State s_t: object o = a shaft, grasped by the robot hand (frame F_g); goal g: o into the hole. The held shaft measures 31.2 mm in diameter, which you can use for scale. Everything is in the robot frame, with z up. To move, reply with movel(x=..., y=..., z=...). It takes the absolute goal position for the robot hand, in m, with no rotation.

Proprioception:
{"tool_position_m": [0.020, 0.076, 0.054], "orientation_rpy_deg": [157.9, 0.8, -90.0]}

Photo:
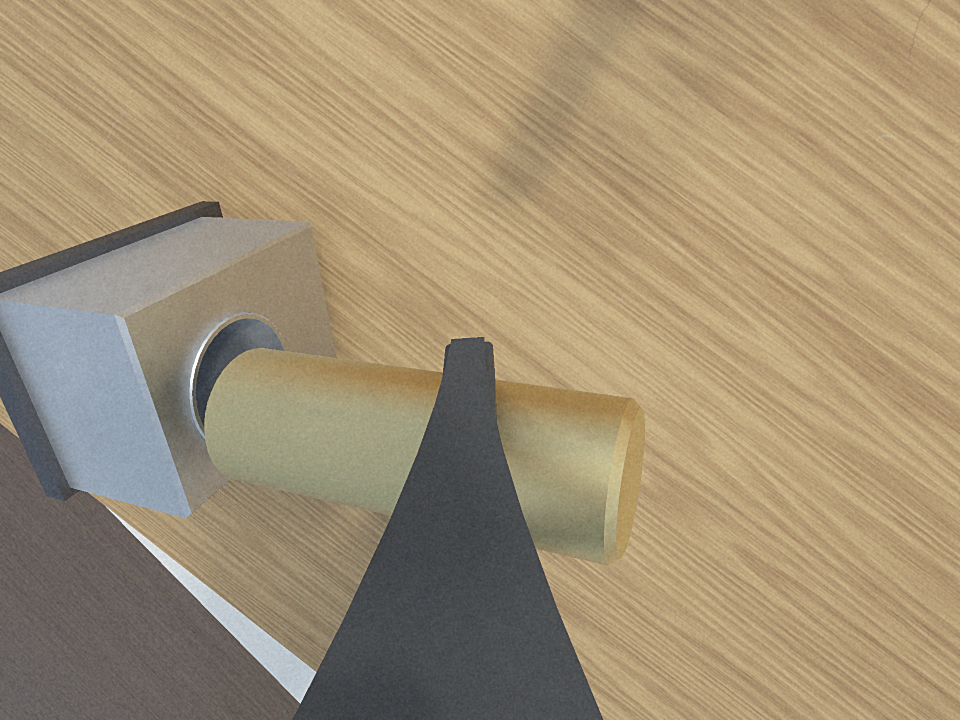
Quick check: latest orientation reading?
[157.9, 0.8, -90.0]
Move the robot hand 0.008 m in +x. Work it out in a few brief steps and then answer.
Now at [0.020, 0.076, 0.054]
Move by [0.008, 0.000, 0.000]
x: 0.020 + 0.008 = 0.028
y: 0.076 + 0.000 = 0.076
z: 0.054 + 0.000 = 0.054
Answer: movel(x=0.028, y=0.076, z=0.054)
